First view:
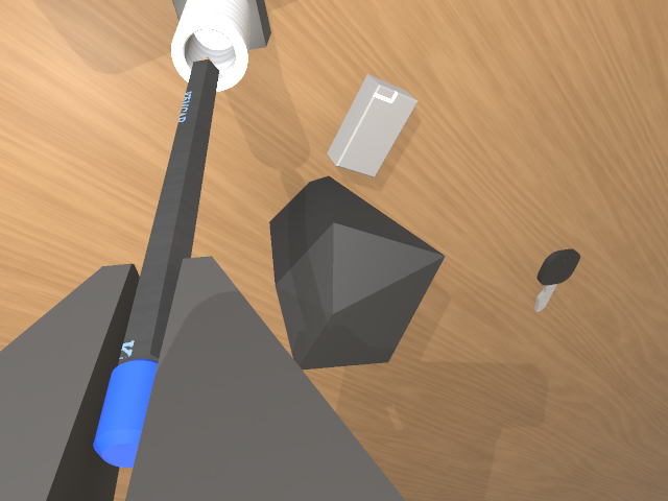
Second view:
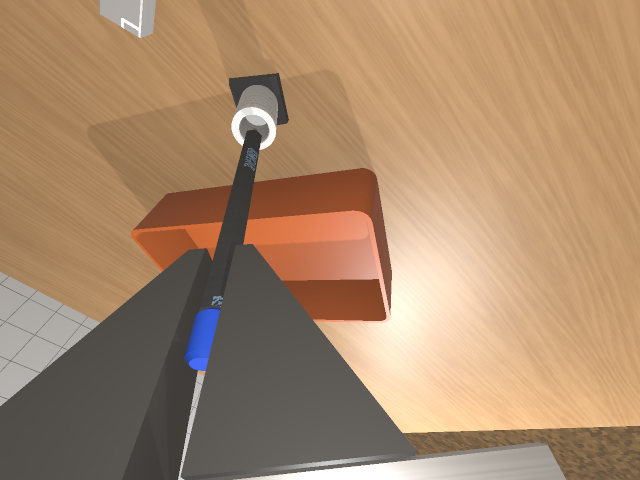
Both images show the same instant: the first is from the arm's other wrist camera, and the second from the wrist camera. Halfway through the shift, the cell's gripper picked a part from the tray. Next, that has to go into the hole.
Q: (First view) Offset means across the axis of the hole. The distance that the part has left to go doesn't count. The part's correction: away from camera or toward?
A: Toward the camera.

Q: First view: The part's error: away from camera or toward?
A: Away from the camera.

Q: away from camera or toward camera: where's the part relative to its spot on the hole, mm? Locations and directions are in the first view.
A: away from camera, 0.7 mm
